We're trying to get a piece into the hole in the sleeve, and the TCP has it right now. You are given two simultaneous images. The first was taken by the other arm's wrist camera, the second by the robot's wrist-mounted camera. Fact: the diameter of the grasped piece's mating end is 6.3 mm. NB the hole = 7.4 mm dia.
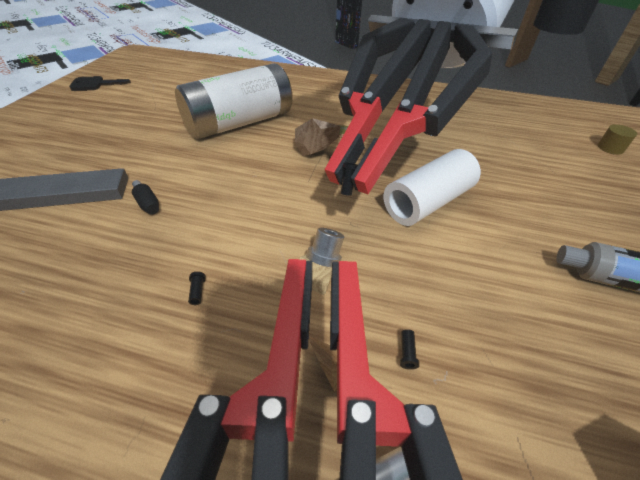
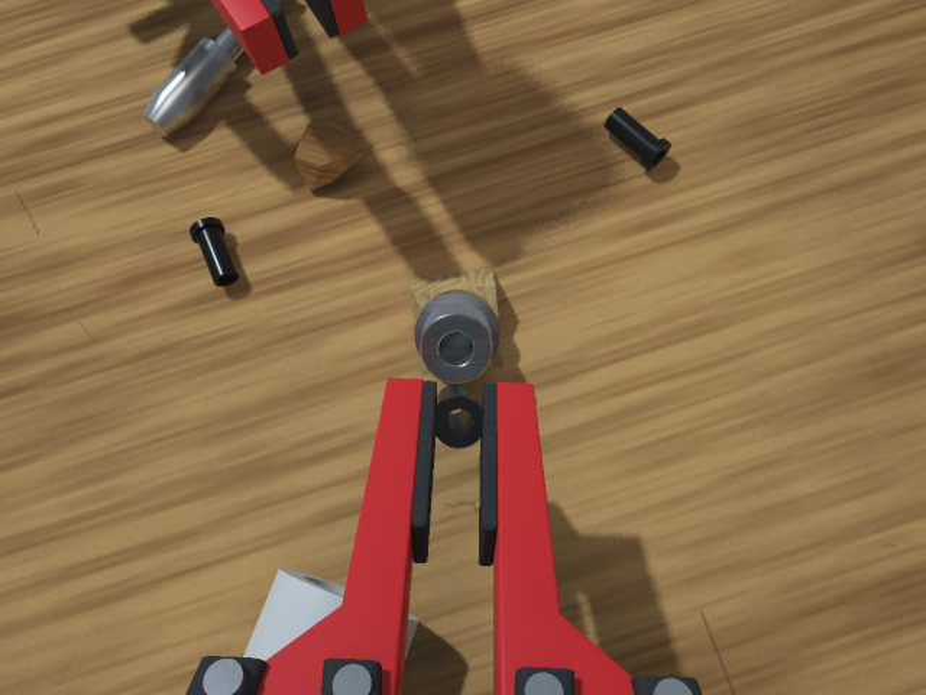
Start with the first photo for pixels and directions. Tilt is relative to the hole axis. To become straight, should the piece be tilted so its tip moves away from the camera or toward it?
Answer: It should be tilted so its tip moves toward the camera.

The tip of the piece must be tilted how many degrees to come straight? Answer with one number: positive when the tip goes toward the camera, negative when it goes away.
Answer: +5°

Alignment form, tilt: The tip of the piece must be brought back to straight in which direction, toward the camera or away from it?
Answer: The tip must be brought back 5° toward the camera.

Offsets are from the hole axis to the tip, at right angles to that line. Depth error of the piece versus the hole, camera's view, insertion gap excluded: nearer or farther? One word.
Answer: farther

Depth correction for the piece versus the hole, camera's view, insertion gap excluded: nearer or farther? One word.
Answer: nearer

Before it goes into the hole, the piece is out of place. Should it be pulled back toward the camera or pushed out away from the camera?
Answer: Pulled back

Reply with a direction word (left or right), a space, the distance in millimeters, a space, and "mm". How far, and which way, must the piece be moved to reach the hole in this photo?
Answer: left 1.7 mm

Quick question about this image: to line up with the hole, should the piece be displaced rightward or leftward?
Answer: It should be displaced leftward.

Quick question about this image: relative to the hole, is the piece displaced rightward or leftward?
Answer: It's displaced rightward.

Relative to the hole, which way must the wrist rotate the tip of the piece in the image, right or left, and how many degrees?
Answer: Left, 7 degrees

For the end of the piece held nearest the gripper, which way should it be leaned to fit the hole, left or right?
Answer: right

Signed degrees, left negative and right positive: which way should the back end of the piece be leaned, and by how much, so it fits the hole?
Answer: +7°
